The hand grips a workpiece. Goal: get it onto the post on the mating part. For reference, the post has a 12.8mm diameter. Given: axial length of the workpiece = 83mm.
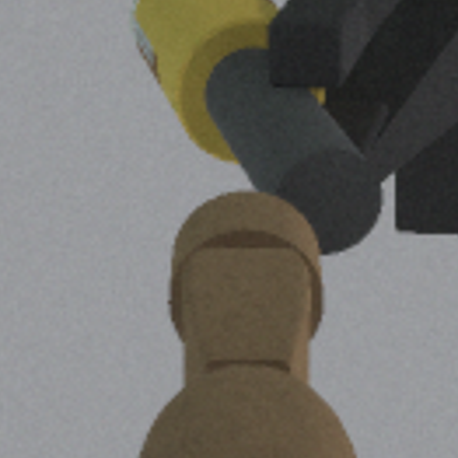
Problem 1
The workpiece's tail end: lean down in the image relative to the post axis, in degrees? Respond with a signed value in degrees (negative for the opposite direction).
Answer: 1
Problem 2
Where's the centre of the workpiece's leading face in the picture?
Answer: (246, 259)
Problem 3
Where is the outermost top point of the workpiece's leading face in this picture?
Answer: (246, 189)
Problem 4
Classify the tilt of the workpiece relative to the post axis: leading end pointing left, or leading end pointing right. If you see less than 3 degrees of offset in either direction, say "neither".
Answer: right
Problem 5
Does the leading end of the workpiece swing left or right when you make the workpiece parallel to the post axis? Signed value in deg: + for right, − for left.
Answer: -11
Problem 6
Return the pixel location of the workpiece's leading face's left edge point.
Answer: (172, 259)
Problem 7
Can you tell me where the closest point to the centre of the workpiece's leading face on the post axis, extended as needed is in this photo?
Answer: (332, 207)
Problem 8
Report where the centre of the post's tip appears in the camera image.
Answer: (328, 202)
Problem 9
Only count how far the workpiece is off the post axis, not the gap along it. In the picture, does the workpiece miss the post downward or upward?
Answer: It misses downward in the picture.
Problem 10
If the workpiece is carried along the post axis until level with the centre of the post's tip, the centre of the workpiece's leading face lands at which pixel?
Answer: (243, 254)
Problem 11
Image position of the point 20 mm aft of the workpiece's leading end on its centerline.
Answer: (246, 328)
